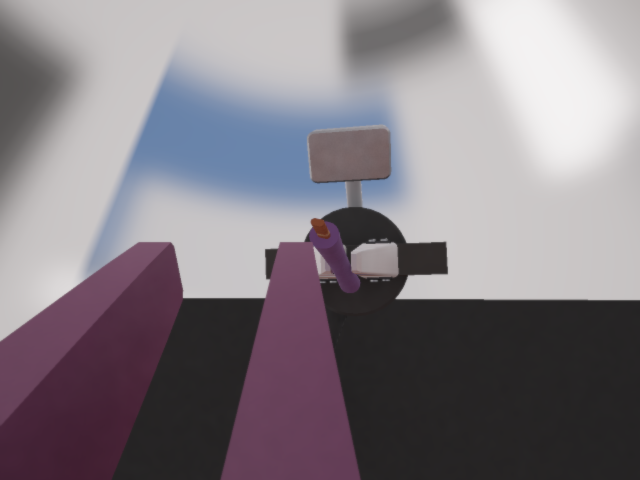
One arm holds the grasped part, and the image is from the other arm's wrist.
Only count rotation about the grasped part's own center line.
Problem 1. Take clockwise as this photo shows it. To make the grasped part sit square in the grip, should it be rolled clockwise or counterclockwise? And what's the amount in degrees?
17 degrees counterclockwise
